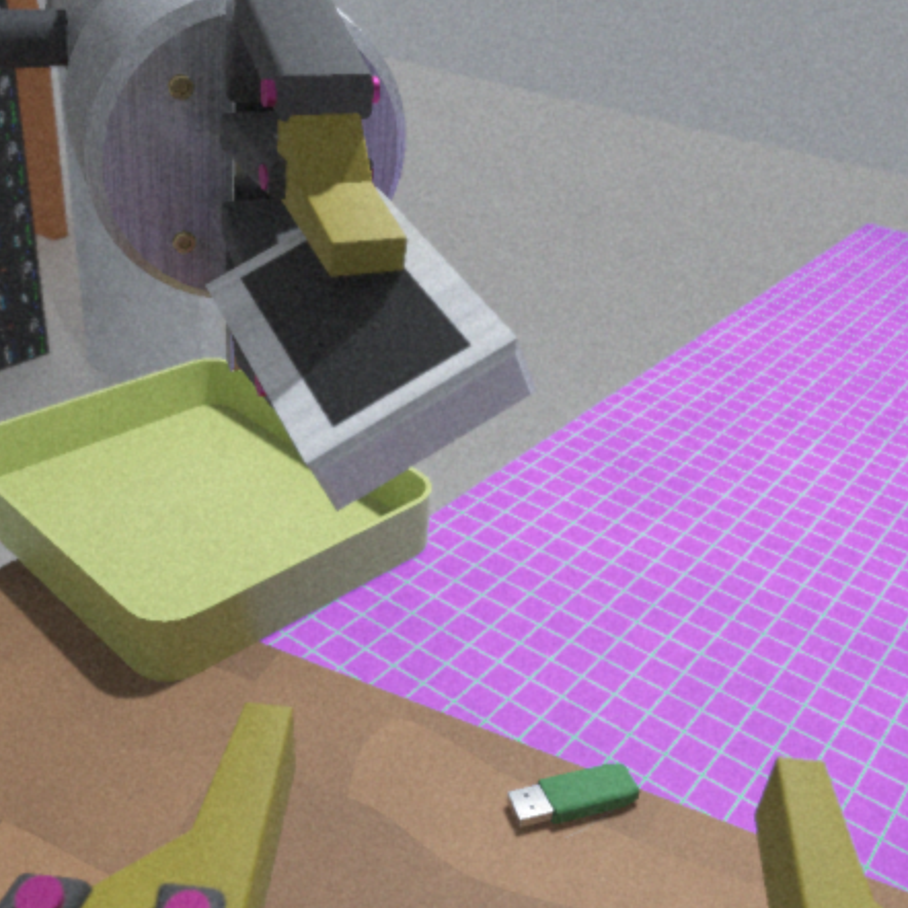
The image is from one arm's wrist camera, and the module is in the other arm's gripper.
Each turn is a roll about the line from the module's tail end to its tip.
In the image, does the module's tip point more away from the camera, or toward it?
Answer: Toward

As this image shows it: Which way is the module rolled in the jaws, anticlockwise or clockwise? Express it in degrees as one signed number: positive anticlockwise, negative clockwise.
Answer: 26.9

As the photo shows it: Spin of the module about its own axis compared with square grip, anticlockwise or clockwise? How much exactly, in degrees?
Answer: Anticlockwise, 26.9 degrees
